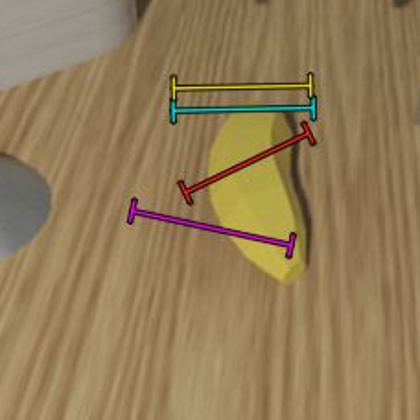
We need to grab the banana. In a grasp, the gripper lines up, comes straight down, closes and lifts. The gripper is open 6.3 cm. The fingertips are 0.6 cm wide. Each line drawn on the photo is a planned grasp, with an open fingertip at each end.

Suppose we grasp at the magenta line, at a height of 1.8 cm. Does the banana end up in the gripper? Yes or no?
No
